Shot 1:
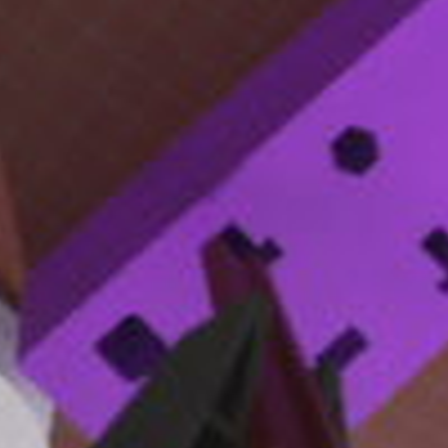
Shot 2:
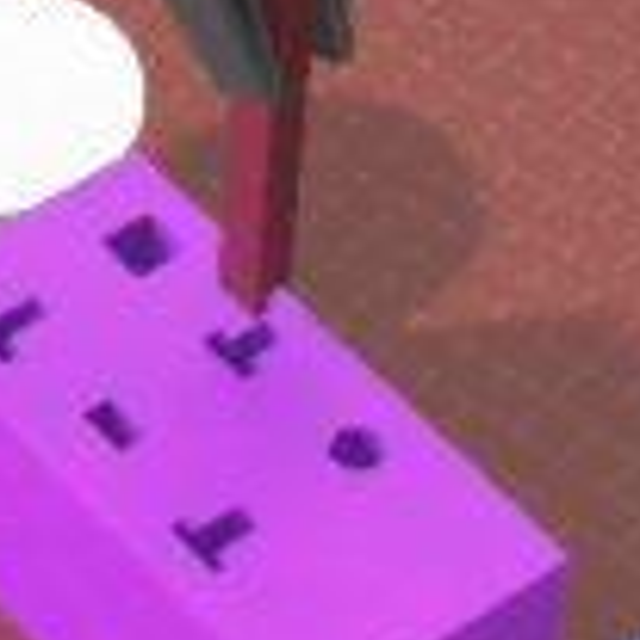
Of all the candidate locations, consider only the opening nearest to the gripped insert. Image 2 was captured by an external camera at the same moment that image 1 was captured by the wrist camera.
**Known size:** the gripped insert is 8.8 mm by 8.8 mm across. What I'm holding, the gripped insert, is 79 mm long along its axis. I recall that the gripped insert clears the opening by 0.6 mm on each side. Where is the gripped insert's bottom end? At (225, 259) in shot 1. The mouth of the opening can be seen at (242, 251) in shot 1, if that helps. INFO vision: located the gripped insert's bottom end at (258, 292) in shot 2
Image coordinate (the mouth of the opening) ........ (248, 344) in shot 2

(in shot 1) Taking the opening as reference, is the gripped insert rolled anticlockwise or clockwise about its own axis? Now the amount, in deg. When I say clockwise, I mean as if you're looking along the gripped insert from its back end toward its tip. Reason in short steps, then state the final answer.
Across its tip, its midline runs from (208, 275) to (243, 243)
Matched to the opening, that would run from (208, 275) to (243, 243)
So it's rolled about 0°
Answer: 0 deg
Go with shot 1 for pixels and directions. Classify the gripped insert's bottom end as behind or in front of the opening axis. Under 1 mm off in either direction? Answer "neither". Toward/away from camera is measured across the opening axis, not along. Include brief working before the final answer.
Shot 1: tip at (225, 259), opening at (242, 251)
Shot 2: tip at (258, 292), opening at (248, 344)
Let g be the gap along the axis, d the offset away from shot 1's camera, and s the offset to the right in shot 1
s ≈ -3.0 mm
In shot 1 it looks 0.1 mm out along the axis: 0.31 g + 0.95 d + 0.02 s = 0.1
In shot 2 it looks 7.7 mm out along the axis: 0.64 g - 0.28 d - 0.72 s = 7.7
Solving: g = 7.6 mm, d = -2.3 mm
Answer: In front
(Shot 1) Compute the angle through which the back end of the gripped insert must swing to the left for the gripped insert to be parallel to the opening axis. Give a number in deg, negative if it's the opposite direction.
-2
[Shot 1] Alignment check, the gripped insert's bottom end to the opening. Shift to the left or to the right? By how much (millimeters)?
Right, 3.0 mm
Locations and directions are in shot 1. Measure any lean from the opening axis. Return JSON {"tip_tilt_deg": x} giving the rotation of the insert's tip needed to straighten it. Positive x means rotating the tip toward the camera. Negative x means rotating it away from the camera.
{"tip_tilt_deg": 2}
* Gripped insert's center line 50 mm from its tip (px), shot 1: (260, 377)
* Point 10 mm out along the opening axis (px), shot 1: (251, 270)
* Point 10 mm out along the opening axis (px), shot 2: (250, 301)
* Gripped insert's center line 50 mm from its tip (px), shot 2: (279, 44)
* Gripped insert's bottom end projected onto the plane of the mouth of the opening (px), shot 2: (256, 326)
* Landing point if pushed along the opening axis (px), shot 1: (220, 245)
